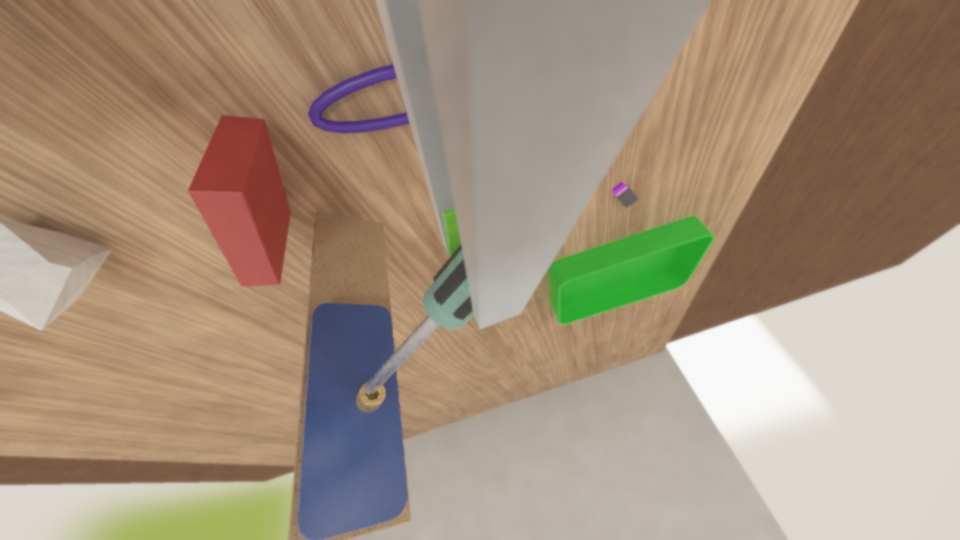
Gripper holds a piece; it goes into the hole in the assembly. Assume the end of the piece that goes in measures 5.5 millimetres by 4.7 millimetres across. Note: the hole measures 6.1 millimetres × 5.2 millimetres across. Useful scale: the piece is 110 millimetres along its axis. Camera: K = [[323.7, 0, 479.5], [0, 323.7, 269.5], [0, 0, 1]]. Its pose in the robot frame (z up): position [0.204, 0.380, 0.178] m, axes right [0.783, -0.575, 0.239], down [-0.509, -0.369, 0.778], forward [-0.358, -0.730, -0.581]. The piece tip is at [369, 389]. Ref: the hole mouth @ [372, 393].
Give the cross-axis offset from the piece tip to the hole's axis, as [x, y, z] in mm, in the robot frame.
[0.7, -1.3, 1.7]

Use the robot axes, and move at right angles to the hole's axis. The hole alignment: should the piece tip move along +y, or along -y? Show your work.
Move right ≈ 2.2 mm, along [0.37, -0.75, 0.55]
Move farther from the camera ≈ -0.6 mm, along [0.24, -0.49, -0.84]
y: 2.2 × -0.75 + -0.6 × -0.49 = -1.4 mm
=> -y

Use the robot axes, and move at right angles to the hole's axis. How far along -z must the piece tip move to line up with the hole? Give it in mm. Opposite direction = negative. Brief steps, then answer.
Move right ≈ 2.2 mm, along [0.37, -0.75, 0.55]
Move farther from the camera ≈ -0.6 mm, along [0.24, -0.49, -0.84]
z: 2.2 × 0.55 + -0.6 × -0.84 = 1.7 mm
=> -1.7

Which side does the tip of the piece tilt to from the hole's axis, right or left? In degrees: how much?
Left, 7°

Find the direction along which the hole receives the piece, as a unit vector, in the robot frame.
[-0.89, -0.45, 0.00]

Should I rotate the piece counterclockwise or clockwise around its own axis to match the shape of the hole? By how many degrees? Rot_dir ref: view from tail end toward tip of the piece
Clockwise, 13°

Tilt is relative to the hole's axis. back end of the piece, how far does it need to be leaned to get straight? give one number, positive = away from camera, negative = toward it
-6°

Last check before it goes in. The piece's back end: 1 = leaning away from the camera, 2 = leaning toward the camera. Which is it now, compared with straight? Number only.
1

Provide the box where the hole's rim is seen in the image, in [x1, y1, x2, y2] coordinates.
[366, 387, 379, 399]

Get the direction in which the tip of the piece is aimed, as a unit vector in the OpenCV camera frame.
[-0.57, 0.61, 0.55]

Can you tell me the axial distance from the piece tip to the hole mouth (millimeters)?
0.5 mm

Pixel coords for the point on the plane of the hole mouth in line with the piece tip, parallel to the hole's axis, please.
[369, 389]

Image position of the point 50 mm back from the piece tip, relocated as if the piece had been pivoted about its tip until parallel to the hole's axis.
[401, 333]
